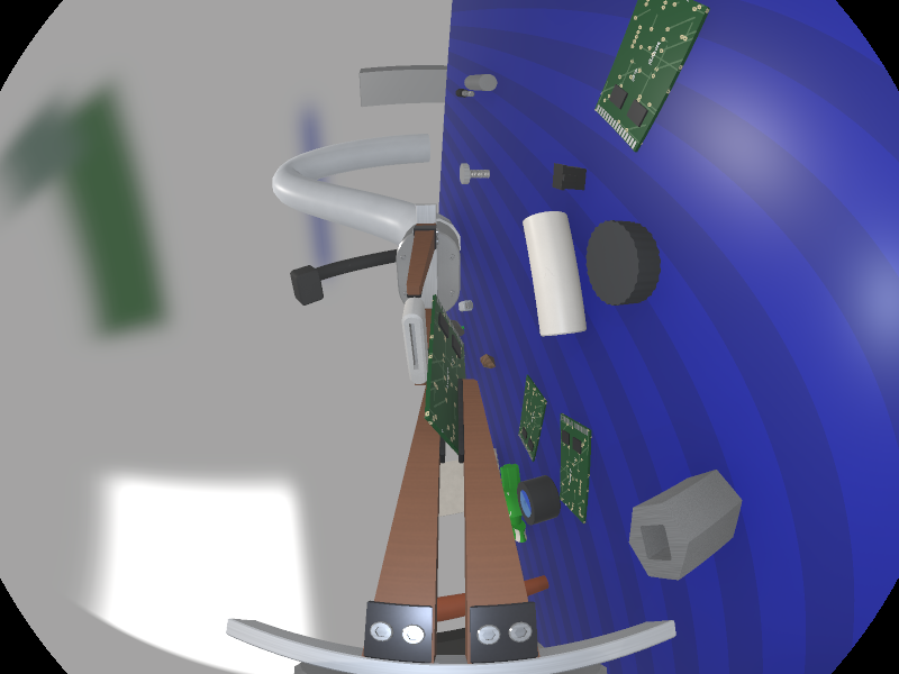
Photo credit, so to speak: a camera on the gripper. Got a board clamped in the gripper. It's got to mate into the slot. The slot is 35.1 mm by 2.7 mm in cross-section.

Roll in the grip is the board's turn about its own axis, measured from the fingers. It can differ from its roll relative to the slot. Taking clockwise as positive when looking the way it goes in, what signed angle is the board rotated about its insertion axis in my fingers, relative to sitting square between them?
-24°
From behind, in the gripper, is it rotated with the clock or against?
against
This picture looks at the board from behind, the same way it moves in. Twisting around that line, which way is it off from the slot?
Counterclockwise.
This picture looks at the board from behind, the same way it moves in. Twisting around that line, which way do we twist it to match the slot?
Clockwise.
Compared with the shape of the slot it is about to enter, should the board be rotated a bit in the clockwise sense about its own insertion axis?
Yes
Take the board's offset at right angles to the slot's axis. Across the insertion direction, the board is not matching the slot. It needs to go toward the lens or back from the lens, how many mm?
Back from the lens, 24.4 mm.
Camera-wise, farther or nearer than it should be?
Nearer
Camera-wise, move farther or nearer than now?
Farther
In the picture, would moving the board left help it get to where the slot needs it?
Yes
